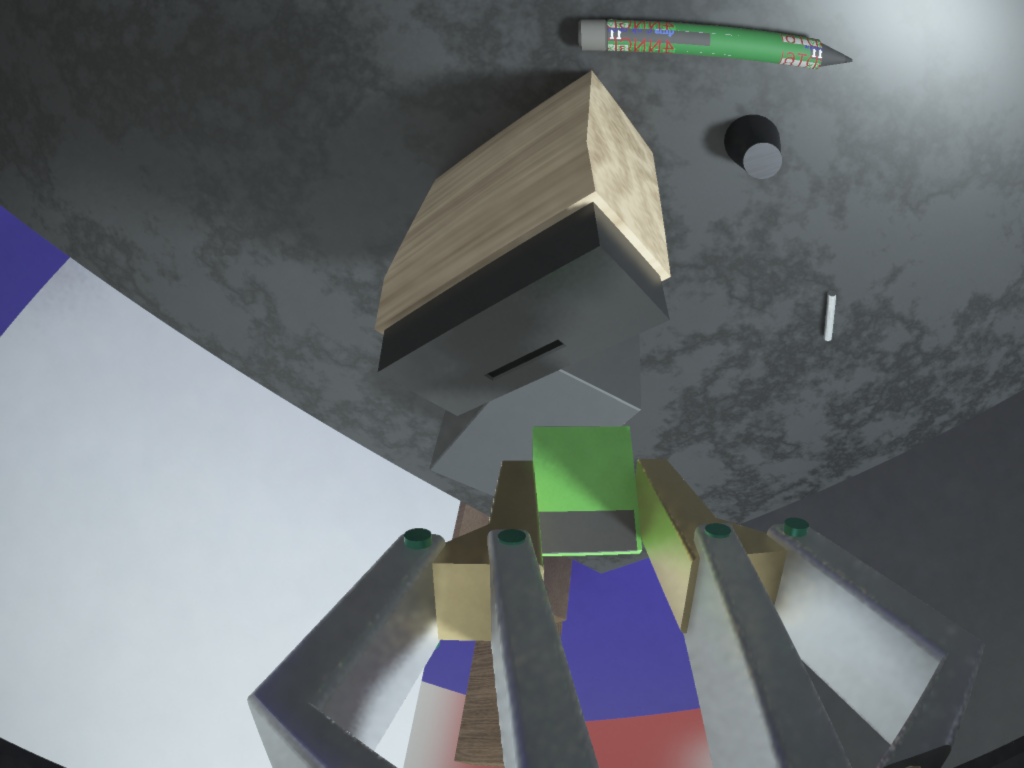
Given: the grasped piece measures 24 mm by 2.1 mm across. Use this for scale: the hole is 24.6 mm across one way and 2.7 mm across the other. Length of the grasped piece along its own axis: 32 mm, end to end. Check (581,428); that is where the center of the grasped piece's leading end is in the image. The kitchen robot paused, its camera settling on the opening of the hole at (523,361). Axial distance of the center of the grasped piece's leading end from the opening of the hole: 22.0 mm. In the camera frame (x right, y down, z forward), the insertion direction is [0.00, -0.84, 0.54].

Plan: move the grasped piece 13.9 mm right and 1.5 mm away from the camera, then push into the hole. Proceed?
No. That move goes the wrong way. Roll the grasped piece 40 deg counterclockwise, as seen from its rear end. Move the grasped piece 13.9 mm left and 1.5 mm away from the camera. Then push it straight in.
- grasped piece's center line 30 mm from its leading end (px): (588,545)
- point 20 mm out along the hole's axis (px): (524,426)
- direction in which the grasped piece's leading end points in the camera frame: [0.00, -0.84, 0.54]
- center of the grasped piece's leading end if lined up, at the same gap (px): (524,433)
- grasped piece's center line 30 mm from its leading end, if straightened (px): (588,545)
